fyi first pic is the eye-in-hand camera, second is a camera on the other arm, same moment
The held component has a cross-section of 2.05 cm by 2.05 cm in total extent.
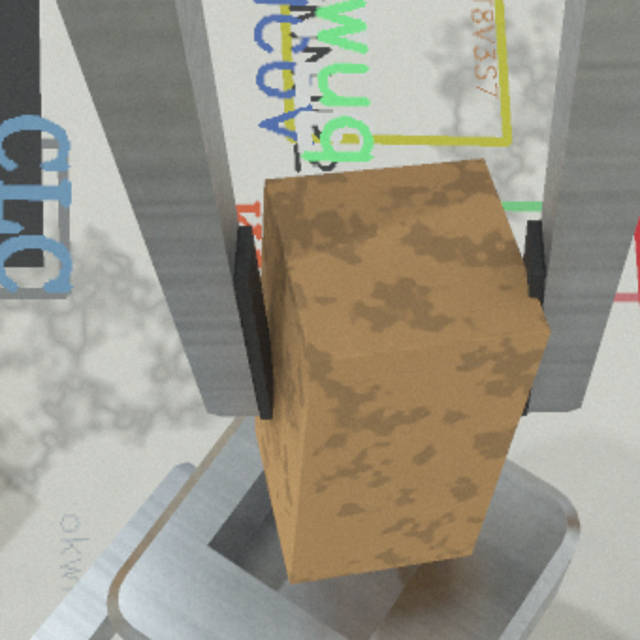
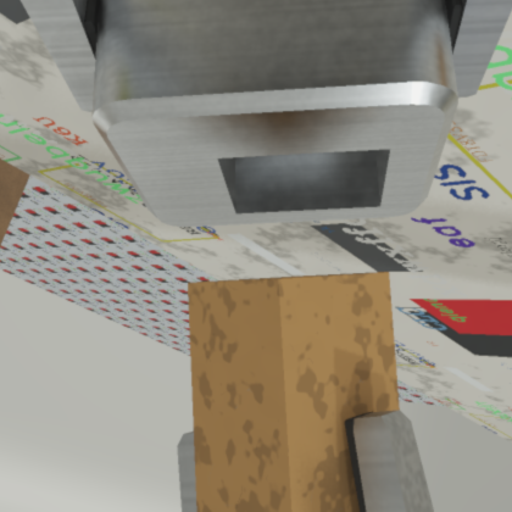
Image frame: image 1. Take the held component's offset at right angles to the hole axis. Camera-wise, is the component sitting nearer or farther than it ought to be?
nearer
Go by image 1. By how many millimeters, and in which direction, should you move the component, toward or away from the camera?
1.5 mm away from the camera
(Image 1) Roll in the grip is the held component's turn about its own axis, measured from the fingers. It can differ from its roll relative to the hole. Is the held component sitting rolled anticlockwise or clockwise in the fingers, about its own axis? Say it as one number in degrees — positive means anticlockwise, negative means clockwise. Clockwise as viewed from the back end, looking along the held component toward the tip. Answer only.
13.8
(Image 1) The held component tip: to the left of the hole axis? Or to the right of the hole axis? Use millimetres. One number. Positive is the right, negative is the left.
3.2
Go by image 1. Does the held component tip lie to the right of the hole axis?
yes
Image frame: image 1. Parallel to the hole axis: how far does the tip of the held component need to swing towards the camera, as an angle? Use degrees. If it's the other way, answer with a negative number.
-11.3
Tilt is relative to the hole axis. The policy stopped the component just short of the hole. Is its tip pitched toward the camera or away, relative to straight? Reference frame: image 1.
Its tip is pitched toward the camera.
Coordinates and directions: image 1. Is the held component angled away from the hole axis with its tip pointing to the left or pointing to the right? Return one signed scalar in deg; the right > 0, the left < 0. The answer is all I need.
-9.6
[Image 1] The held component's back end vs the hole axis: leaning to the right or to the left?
right
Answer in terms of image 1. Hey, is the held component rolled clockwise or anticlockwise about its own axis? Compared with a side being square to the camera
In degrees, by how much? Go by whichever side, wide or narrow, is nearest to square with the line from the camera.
anticlockwise, 21.8°
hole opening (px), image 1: x=337, y=520
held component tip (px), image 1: x=360, y=491
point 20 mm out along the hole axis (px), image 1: x=327, y=464
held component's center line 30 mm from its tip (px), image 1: x=391, y=321
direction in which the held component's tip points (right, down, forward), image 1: [-0.10, 0.51, 0.85]
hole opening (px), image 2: x=305, y=184
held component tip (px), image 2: x=287, y=277
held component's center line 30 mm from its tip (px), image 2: x=299, y=496
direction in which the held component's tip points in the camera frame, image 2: [-0.05, -0.99, 0.14]
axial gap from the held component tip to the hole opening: 13.6 mm
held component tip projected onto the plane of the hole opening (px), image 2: x=283, y=188
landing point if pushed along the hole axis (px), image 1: x=365, y=527
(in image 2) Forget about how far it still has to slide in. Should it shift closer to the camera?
Yes
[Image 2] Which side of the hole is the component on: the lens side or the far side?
the far side
